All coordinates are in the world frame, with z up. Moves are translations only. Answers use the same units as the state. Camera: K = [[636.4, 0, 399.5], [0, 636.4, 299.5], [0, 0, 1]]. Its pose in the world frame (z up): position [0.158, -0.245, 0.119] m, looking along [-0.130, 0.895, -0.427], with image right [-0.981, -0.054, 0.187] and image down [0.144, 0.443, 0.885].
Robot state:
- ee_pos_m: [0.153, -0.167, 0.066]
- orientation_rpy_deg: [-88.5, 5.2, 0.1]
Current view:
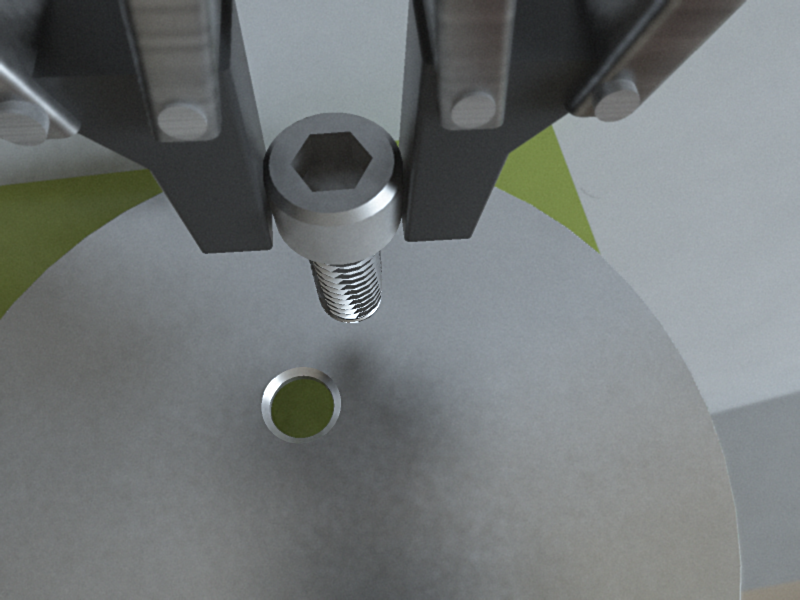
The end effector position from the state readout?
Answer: [0.153, -0.167, 0.066]
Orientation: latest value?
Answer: [-88.5, 5.2, 0.1]
